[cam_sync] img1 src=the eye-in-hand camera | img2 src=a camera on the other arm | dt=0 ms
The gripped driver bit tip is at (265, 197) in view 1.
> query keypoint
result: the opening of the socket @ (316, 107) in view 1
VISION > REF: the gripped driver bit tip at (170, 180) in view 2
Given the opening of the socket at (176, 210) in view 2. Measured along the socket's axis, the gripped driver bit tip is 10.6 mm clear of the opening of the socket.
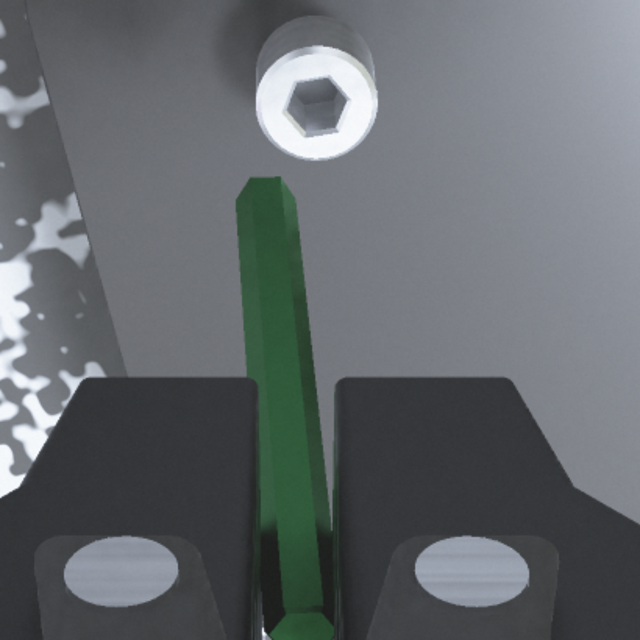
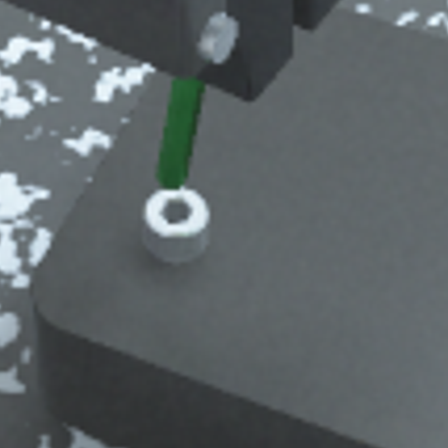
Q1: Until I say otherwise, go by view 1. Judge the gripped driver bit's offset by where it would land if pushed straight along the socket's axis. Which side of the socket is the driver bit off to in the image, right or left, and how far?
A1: Left, 3.7 mm

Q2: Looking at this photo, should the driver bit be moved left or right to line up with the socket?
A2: It should be moved right.

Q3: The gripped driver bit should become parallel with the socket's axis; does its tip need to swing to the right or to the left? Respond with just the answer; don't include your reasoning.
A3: right

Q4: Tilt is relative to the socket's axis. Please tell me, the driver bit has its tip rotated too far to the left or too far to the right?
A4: Too far to the left.

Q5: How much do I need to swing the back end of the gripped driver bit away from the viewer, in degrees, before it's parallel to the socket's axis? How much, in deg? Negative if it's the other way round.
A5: -6

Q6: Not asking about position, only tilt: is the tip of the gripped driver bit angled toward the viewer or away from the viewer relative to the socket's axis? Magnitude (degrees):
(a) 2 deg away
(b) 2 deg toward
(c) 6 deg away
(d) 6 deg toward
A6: d

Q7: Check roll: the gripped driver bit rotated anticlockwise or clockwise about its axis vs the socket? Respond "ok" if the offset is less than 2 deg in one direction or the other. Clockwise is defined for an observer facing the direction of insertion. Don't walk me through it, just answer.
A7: clockwise

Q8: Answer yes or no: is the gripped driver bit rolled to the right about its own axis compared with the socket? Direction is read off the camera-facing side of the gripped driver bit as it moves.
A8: yes

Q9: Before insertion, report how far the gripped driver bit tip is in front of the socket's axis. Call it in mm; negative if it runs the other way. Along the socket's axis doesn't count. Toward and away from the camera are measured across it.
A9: -1.4

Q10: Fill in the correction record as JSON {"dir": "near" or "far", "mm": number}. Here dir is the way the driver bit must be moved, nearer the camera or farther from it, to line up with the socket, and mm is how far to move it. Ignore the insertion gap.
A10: {"dir": "near", "mm": 1.4}

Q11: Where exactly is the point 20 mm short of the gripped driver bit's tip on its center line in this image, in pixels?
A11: (282, 391)

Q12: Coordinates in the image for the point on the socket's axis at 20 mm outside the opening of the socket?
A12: (324, 247)

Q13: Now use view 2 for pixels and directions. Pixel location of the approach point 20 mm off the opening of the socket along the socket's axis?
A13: (177, 107)

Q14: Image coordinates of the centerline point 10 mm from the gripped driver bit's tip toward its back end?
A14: (180, 128)

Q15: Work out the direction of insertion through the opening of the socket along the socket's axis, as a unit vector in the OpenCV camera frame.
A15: [0.01, 0.70, 0.72]

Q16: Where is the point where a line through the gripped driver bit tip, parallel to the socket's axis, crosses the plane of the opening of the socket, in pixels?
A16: (170, 233)

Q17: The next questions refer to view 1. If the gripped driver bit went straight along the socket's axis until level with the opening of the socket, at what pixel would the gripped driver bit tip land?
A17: (265, 126)

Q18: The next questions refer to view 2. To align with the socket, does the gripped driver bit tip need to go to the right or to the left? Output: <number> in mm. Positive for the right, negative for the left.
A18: 0.7
